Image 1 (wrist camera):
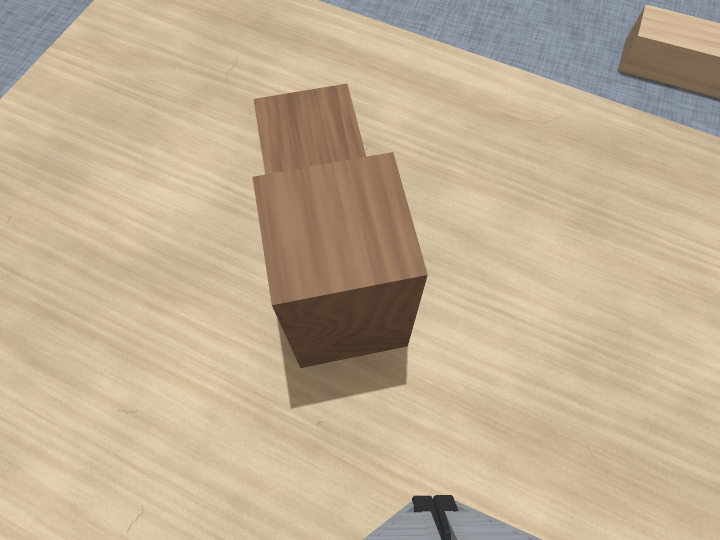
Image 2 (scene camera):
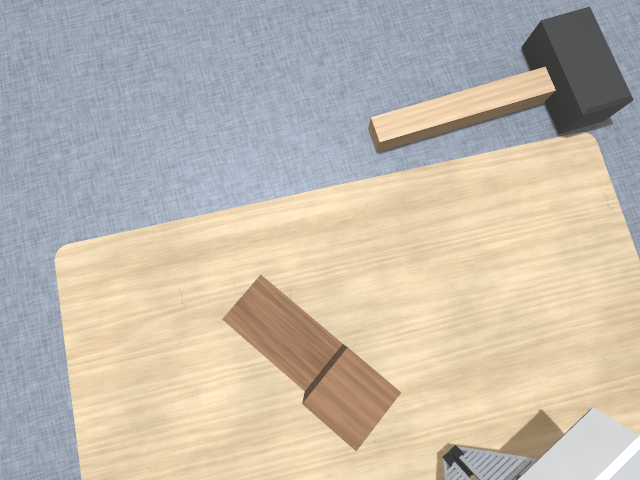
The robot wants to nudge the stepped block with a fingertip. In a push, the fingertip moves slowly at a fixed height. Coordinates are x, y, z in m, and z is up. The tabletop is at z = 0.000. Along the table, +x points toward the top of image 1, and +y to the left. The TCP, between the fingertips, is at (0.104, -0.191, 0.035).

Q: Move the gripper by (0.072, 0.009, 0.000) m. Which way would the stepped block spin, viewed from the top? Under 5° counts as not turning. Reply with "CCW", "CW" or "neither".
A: CCW

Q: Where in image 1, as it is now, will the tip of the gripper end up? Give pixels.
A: (396, 282)

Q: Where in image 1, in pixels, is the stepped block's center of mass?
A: (332, 236)

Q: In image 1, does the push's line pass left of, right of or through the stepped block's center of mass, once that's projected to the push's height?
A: Right of it

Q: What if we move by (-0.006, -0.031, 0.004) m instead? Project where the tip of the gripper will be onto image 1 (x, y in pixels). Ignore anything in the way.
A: (544, 530)

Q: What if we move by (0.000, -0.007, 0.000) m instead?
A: (457, 506)

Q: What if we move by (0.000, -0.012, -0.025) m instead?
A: (460, 506)

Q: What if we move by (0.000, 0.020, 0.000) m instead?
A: (363, 506)

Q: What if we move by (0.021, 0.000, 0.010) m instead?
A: (432, 428)
